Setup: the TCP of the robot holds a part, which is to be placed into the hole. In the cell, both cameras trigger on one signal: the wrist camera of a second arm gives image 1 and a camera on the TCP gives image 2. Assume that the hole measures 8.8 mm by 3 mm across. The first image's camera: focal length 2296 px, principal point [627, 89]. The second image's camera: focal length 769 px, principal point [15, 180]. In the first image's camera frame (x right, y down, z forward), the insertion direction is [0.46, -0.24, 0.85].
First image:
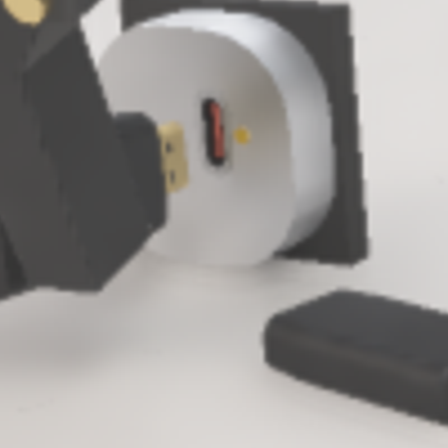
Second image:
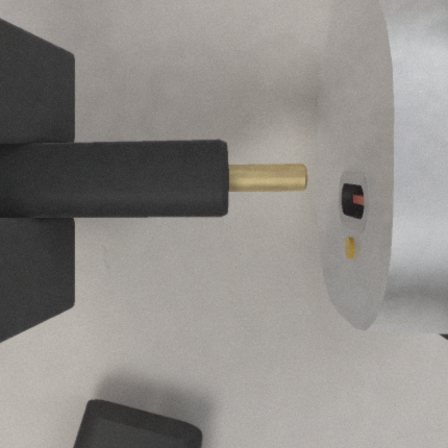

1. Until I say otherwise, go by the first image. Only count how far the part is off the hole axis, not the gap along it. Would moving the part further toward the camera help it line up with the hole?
Yes

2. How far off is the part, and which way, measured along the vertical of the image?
0.7 mm toward the bottom

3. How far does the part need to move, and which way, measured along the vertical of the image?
0.7 mm toward the top

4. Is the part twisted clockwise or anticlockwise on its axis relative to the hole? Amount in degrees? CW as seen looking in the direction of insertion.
2° anticlockwise

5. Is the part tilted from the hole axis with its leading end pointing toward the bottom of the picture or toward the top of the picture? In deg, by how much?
0°
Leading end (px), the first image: [179, 153]
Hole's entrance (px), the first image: [213, 132]
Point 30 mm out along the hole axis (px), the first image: [44, 204]
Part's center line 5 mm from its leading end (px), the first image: [153, 165]
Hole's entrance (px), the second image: [352, 200]
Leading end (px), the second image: [300, 177]
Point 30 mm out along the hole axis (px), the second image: [27, 199]
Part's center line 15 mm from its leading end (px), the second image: [138, 179]
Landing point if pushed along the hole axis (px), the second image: [348, 177]
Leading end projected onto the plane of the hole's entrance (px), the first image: [201, 144]
